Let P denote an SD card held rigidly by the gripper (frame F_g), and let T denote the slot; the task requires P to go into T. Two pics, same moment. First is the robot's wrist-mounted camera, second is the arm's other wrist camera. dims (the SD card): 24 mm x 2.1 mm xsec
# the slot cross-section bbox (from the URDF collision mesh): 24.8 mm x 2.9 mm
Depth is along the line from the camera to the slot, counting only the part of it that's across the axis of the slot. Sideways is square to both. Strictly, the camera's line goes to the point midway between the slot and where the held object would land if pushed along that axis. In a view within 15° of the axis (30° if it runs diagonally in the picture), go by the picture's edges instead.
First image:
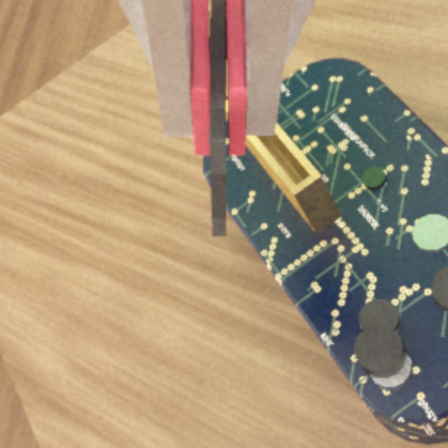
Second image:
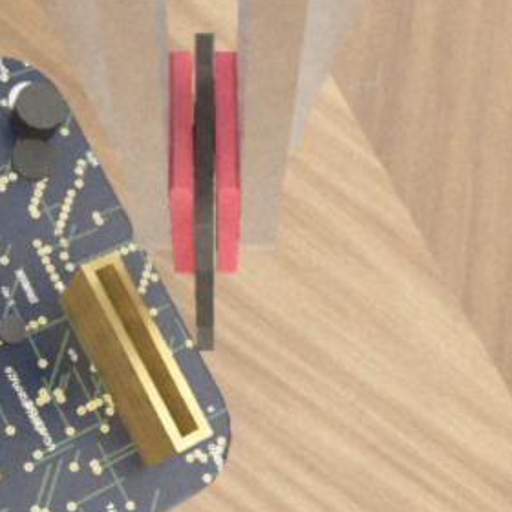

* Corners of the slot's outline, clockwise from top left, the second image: x=93, y=270, x=112, y=262, x=200, y=429, x=181, y=439
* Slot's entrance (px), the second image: x=146, y=349
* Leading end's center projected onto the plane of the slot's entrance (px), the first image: x=234, y=189
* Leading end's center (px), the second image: x=206, y=266
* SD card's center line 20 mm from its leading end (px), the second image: x=204, y=185
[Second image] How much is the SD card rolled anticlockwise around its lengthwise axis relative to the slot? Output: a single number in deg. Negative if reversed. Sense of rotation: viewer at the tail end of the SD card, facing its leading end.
-32
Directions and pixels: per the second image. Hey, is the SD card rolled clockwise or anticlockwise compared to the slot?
Clockwise
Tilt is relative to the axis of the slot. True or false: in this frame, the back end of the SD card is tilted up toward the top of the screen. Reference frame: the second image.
True
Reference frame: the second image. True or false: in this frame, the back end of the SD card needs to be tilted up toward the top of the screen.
False
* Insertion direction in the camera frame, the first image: [0.35, 0.51, 0.78]
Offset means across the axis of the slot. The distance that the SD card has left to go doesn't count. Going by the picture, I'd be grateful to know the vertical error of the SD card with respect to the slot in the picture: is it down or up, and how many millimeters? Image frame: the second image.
Up, 9.9 mm
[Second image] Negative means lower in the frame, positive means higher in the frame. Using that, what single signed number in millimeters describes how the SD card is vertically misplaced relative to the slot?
+9.9 mm
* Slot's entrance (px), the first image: x=265, y=134
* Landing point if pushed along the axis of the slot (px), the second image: x=187, y=282
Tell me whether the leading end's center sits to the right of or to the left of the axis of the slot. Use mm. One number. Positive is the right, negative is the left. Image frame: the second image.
5.7
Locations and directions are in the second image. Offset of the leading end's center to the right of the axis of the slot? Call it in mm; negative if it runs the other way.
5.7
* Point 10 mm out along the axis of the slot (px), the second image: x=170, y=329
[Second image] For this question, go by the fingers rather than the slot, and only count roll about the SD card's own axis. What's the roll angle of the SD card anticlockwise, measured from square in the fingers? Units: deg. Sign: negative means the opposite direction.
-1
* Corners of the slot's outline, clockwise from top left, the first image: x=224, y=97, x=237, y=88, x=310, y=175, x=296, y=185
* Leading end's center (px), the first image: x=219, y=167
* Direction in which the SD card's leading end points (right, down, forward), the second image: [0.01, 0.43, 0.90]
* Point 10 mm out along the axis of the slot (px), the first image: x=246, y=100
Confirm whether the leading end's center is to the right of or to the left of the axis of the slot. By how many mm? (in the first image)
9.3 mm left
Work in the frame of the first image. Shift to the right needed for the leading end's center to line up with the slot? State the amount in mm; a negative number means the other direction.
9.3
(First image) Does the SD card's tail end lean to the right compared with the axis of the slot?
Yes
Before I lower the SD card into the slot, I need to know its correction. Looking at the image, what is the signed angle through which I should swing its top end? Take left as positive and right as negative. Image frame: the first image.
15°
